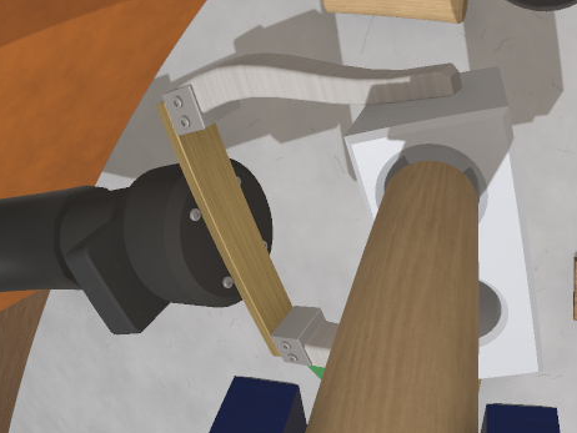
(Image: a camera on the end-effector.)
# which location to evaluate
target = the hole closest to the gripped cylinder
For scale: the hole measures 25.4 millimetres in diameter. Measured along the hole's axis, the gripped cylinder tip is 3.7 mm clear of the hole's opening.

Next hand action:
Shift the gripped cylinder 0.7 mm away from the viewer. Then push it straight in.
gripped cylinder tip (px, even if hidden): [431, 200]
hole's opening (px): [431, 196]
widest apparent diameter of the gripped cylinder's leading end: 77 px
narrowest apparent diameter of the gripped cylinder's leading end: 68 px
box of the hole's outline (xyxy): [383, 151, 480, 238]
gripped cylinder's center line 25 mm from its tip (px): [422, 255]
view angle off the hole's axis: 27°
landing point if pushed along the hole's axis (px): [432, 194]
